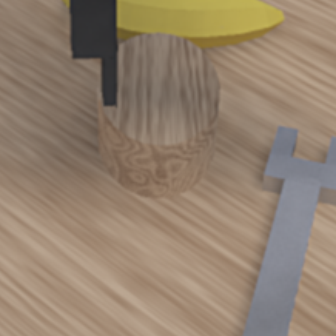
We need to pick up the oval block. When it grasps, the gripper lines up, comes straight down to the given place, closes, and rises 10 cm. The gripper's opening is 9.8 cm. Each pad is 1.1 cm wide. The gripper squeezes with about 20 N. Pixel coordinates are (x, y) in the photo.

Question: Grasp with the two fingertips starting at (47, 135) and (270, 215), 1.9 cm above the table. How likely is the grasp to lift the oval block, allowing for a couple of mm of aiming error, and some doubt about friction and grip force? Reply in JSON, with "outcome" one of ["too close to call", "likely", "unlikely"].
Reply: {"outcome": "unlikely"}
